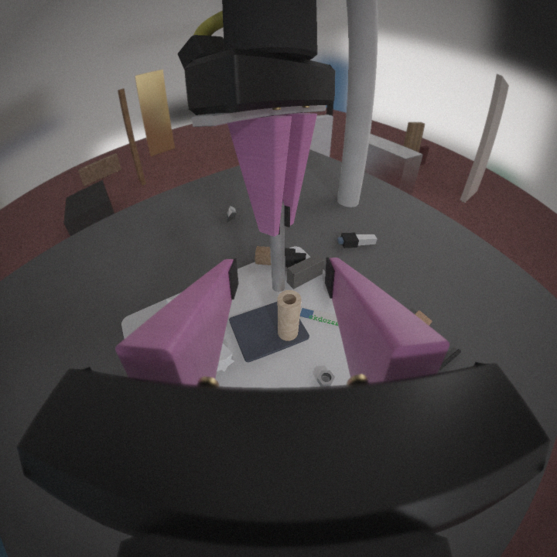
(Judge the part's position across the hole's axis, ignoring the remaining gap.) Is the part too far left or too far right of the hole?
left
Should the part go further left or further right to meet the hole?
right
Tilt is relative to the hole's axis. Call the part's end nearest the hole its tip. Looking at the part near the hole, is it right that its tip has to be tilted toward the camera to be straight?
No
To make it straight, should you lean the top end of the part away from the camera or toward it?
toward
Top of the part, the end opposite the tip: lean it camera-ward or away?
Camera-ward
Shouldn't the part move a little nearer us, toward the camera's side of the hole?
Yes
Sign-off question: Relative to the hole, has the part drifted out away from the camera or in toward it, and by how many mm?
Out away from the camera, 9 mm
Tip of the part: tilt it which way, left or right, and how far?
2° to the left
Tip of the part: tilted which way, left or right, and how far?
2° to the right
